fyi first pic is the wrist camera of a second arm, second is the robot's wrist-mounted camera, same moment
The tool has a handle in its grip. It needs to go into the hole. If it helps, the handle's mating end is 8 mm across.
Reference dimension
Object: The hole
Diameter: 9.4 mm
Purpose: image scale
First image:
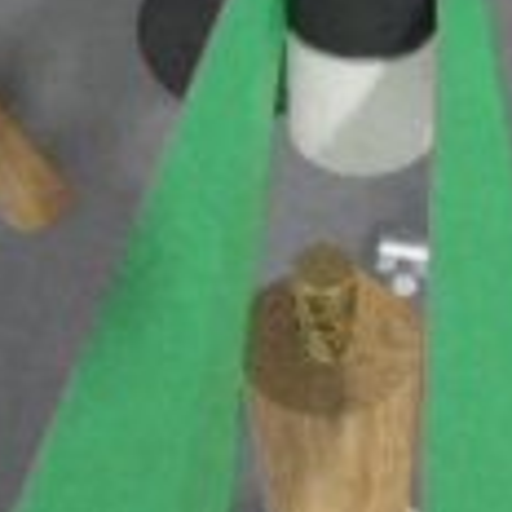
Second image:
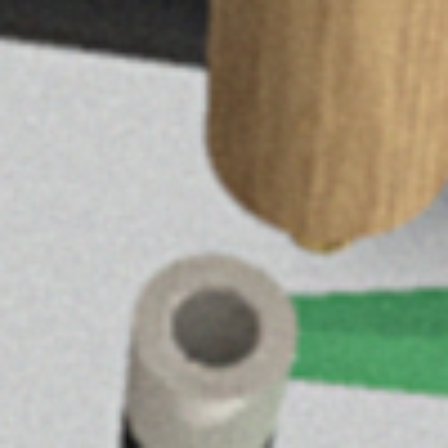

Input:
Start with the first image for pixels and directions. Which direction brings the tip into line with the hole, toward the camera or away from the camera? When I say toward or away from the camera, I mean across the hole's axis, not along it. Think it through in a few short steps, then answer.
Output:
The first image: tip at (323, 266), hole at (362, 125)
The second image: tip at (322, 223), hole at (214, 325)
Let g be the gap along the axis, d the offset away from the first image's camera, and s the offset to the right in the first image
s ≈ -5.2 mm
In the first image it looks 17.3 mm out along the axis: 0.75 g - 0.66 d - 0.01 s = 17.3
In the second image it looks 9.0 mm across the axis (right is positive): -1.0 d - 0.03 s = 9.0
Solving: g = 15.2 mm, d = -8.8 mm
Final answer: away
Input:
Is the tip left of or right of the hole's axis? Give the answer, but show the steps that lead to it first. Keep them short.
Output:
Tip at (323, 266), hole at (362, 125)
Gap along the axis ≈ 15.2 mm
Pushed straight in, it lands at (319, 177)
Its miss has a component of 44.2 px left
Scale that way ≈ 8.5 px/mm
Offset = 44.2 / 8.5 = 5.2 mm
Final answer: left
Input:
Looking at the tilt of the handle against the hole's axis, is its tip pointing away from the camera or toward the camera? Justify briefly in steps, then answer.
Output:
Tip at (323, 266)
50 mm back along its center line: (334, 474)
If it were straight, that would be at (338, 495)
The difference has a component of 21.2 px away from the camera
At about 5.51 px/mm, that's 21.2 / 5.51 = 3.8 mm
Its rear end leans asin(3.8 / 50) = 4° that way, so its tip points toward the camera
Final answer: toward
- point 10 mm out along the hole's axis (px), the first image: (363, 185)
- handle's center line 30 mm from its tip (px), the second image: (337, 39)
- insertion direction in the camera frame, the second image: [-0.10, 0.64, 0.76]
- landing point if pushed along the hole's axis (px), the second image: (305, 299)
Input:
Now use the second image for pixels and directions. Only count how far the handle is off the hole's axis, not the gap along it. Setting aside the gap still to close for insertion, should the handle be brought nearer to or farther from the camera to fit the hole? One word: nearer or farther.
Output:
nearer
